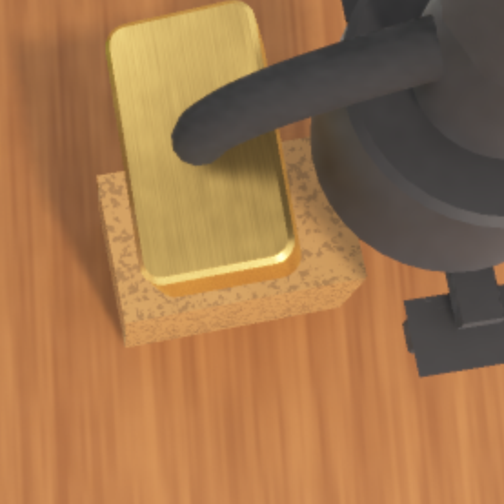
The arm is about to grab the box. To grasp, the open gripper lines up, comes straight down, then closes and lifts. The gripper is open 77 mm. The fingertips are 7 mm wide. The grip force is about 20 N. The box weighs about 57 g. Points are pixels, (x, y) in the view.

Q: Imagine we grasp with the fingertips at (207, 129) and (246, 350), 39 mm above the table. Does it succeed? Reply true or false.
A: true
